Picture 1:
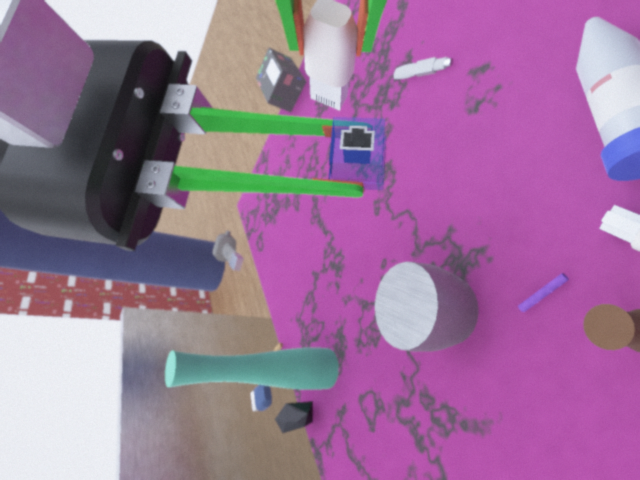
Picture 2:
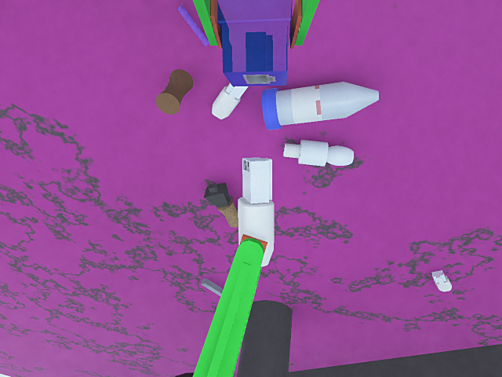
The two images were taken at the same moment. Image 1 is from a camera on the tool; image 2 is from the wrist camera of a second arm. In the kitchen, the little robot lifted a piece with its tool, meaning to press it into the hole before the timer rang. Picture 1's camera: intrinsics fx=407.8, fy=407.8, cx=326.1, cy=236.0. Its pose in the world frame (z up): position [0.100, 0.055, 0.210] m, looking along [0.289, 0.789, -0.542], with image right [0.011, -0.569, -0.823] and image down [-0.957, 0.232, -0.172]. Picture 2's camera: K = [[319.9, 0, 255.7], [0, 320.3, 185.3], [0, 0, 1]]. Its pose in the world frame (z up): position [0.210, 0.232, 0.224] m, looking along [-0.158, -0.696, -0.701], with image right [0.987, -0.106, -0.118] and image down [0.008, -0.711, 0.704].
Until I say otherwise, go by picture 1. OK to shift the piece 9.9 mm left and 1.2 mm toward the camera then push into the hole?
Not yet. That move goes the wrong way. Swing the piece's rear end 4.9° left, pivoting on its tip. Twist it 20.5° counterclockwise, as seen from its rear end. Move the piece 9.9 mm right and 1.2 mm toward the camera. Then push it straight in.
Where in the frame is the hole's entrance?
(357, 140)
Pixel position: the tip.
(329, 97)
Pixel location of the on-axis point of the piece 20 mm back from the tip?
(329, 59)
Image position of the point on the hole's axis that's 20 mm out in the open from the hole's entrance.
(356, 113)
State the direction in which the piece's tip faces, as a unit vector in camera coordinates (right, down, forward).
[-0.01, 0.28, 0.96]
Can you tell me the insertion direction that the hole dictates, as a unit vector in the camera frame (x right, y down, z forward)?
[0.08, 0.29, 0.95]
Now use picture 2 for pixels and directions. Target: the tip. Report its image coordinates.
(255, 159)
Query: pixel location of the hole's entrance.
(257, 79)
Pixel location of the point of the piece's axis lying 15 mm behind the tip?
(255, 200)
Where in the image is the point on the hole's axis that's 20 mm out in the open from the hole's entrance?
(257, 132)
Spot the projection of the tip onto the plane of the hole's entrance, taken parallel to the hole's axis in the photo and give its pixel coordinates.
(254, 72)
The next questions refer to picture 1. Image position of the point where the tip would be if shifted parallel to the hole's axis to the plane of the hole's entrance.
(334, 139)
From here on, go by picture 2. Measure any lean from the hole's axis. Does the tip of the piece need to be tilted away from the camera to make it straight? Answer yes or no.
yes
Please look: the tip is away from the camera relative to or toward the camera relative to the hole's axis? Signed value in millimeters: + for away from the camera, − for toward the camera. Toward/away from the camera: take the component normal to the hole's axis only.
-9.9
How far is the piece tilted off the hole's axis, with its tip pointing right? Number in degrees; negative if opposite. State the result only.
0.0
